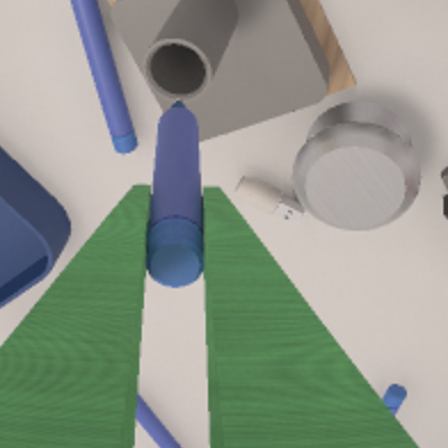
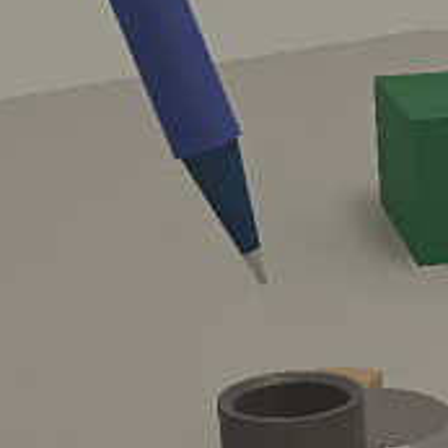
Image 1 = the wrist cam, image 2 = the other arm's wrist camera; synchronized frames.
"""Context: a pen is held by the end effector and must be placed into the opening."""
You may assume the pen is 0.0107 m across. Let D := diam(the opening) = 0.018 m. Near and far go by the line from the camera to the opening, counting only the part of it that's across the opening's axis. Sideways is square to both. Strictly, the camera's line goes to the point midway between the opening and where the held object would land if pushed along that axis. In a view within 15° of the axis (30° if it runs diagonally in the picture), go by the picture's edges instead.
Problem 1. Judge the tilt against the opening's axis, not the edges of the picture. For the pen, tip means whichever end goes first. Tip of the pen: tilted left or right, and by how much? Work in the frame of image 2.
Right by 17.5°
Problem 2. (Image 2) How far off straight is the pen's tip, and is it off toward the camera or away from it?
4.0°, toward the camera
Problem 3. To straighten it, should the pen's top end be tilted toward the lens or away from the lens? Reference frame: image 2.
Toward the lens, 4.0 degrees.
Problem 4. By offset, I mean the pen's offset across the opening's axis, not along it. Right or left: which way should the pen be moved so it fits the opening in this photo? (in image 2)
right
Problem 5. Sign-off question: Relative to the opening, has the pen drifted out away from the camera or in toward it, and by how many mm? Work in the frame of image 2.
Out away from the camera, 4.1 mm
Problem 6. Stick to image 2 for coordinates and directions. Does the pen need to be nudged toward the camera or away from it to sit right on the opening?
Toward it
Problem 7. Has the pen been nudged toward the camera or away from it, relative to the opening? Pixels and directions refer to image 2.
Away from it
